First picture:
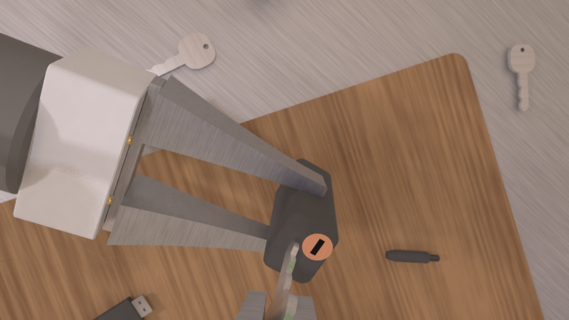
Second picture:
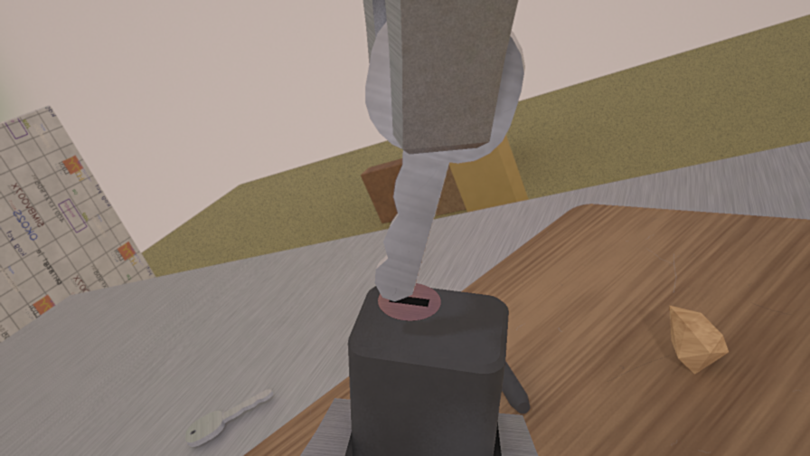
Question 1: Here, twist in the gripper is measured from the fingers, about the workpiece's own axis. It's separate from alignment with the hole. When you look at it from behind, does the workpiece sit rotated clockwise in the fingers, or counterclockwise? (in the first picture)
clockwise
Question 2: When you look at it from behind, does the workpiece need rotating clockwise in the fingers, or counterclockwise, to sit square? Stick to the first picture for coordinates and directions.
counterclockwise
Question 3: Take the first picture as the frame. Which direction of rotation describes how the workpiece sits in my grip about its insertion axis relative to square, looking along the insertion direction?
Clockwise
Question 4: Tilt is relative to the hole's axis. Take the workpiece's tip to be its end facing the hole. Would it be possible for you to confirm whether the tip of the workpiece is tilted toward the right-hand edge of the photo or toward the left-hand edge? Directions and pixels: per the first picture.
It is tilted toward the right-hand edge.
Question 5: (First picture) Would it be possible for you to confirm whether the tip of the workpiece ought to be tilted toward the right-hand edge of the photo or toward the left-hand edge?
It ought to be tilted toward the left-hand edge.
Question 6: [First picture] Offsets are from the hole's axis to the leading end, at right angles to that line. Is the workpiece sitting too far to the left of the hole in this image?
Yes
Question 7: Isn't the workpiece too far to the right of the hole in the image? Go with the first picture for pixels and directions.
No
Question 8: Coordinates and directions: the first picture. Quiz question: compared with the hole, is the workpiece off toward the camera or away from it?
Toward it
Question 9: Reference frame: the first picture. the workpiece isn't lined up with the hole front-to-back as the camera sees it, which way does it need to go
back, away from the camera
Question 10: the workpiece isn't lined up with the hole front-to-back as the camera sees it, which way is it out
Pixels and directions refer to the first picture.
forward, toward the camera
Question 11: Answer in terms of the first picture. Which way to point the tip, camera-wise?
Away from the camera.
